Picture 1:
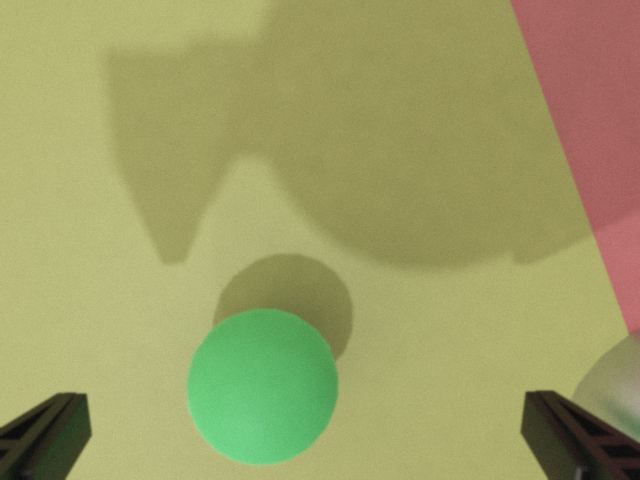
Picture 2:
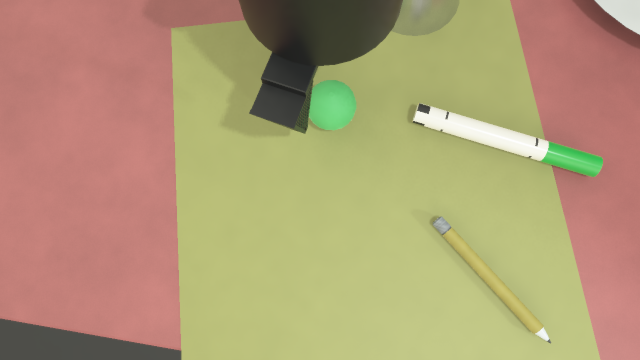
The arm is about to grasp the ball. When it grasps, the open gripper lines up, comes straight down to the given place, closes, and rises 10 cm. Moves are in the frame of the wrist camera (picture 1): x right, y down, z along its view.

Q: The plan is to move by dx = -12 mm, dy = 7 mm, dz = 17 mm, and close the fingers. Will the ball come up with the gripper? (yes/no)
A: no

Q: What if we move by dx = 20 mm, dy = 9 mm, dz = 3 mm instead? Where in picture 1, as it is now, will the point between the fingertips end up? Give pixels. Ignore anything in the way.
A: [406, 451]

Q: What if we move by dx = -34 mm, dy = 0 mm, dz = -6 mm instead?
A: [129, 422]
